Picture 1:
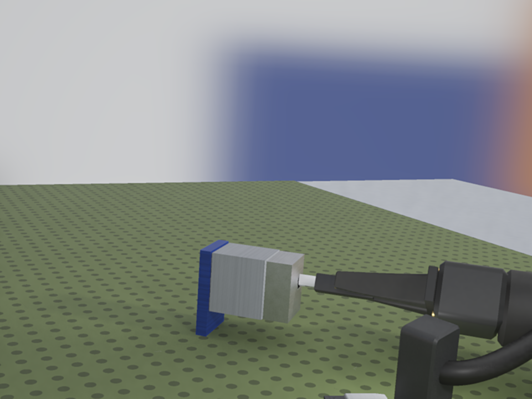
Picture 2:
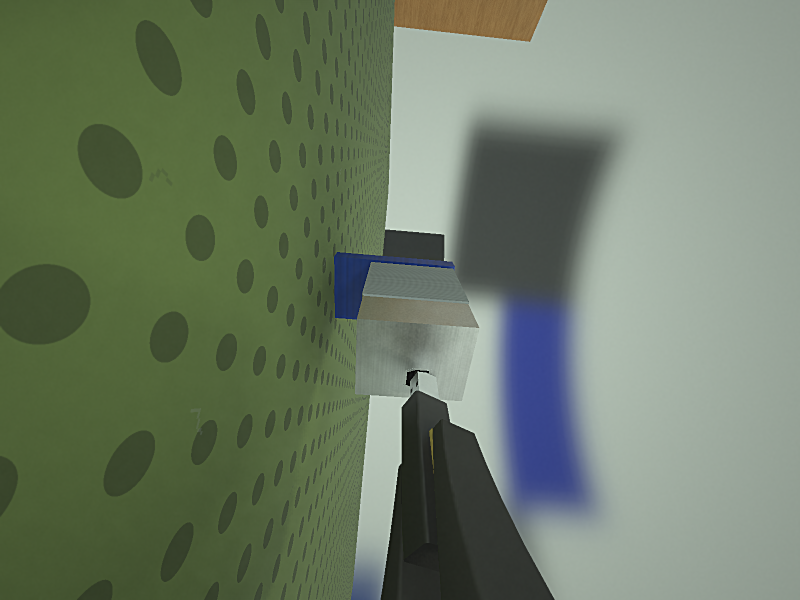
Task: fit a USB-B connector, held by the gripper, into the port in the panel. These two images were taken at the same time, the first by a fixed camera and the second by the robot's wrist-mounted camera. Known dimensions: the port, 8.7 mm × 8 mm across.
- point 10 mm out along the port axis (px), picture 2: (418, 399)
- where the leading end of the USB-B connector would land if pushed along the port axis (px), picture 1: (299, 280)

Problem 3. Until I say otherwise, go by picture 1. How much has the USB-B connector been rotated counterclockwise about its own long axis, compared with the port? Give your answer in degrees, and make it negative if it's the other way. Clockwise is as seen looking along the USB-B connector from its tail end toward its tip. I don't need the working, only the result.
-26
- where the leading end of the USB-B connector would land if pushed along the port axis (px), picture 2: (421, 379)
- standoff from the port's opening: 0 mm
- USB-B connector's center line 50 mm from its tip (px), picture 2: (436, 538)
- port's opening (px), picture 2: (417, 379)
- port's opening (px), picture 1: (299, 282)
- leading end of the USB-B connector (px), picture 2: (421, 379)
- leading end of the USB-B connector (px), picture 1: (299, 280)

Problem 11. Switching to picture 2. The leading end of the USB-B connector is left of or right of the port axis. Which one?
right

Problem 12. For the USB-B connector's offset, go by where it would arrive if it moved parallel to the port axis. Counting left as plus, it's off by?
-2 mm
